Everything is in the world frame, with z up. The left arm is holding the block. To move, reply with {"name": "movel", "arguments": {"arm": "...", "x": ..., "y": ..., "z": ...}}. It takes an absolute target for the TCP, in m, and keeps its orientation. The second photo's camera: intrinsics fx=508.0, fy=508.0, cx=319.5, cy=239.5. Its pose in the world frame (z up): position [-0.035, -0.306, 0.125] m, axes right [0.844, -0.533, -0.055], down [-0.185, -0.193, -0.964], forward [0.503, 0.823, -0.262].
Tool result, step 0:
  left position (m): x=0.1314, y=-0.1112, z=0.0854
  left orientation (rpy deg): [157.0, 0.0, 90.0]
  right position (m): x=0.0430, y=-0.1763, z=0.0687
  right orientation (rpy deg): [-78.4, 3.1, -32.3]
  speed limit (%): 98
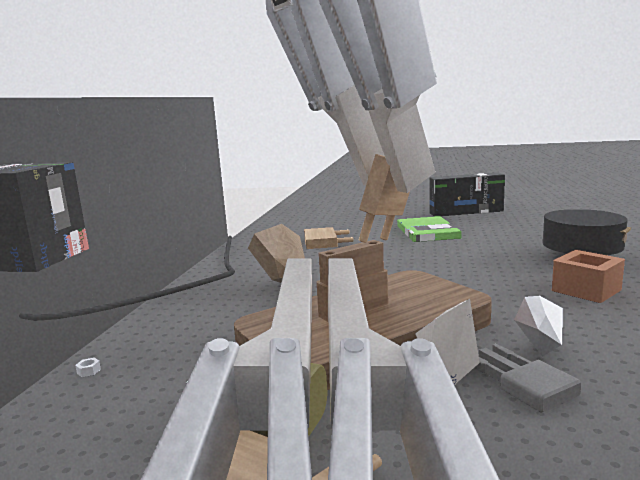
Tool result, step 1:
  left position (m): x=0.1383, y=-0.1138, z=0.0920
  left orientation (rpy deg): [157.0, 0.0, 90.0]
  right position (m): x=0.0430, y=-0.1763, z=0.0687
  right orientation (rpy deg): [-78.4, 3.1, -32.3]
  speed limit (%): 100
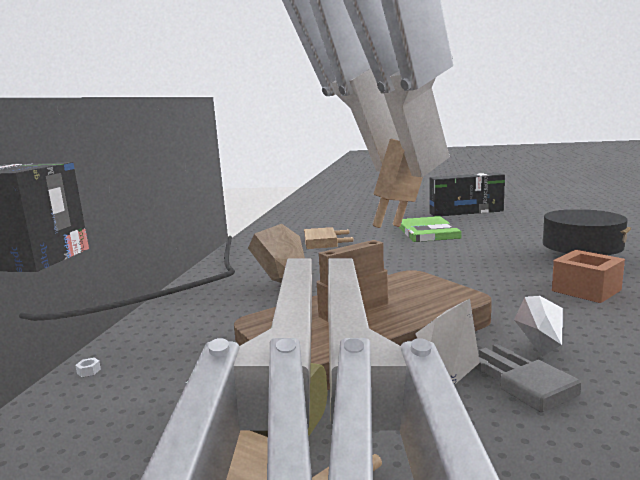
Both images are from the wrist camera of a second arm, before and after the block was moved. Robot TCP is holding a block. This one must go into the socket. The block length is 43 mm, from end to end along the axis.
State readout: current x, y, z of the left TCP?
x=0.1383, y=-0.1138, z=0.0920
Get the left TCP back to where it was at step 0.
{"name": "movel", "arguments": {"arm": "left", "x": 0.1314, "y": -0.1112, "z": 0.0854}}
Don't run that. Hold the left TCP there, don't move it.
{"name": "movel", "arguments": {"arm": "left", "x": 0.1383, "y": -0.1138, "z": 0.0920}}
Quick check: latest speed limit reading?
100%
